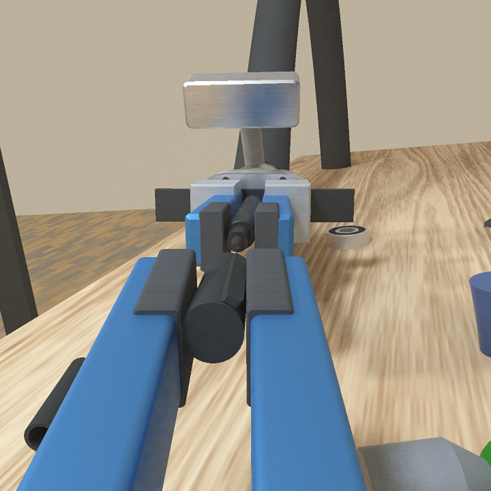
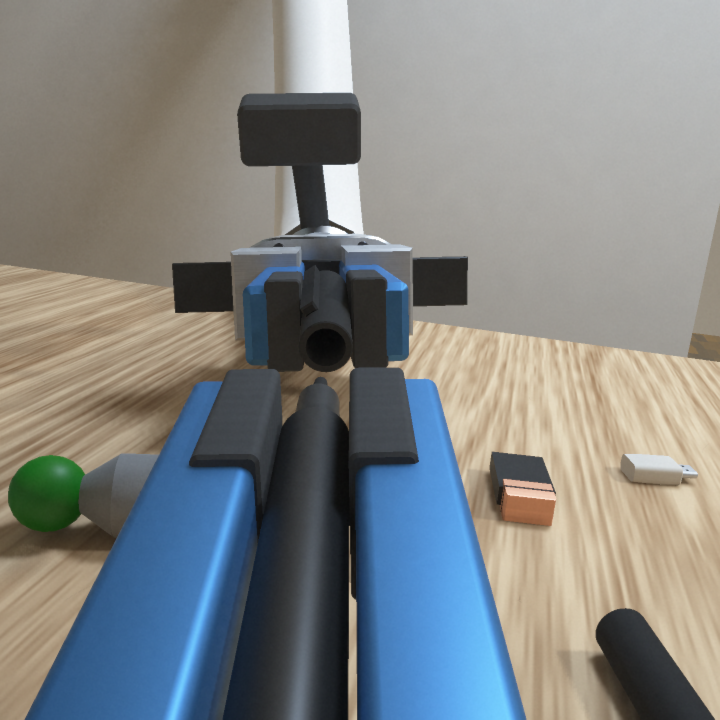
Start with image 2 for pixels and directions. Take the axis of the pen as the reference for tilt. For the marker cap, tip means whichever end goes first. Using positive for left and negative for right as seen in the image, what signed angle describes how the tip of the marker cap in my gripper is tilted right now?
-2°
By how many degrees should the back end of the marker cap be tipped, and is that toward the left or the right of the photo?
2°, toward the right.
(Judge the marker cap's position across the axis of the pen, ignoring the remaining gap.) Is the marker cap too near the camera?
No
